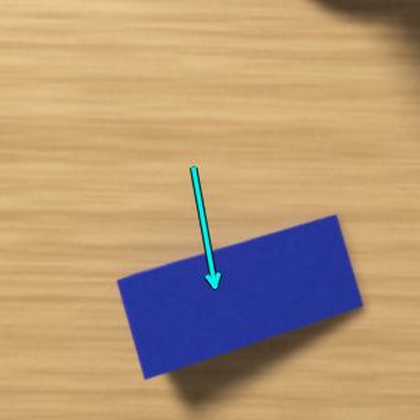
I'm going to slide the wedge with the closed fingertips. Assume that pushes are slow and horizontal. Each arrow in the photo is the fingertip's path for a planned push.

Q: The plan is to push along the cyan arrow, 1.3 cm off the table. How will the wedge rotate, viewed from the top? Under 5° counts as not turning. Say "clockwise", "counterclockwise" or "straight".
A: straight
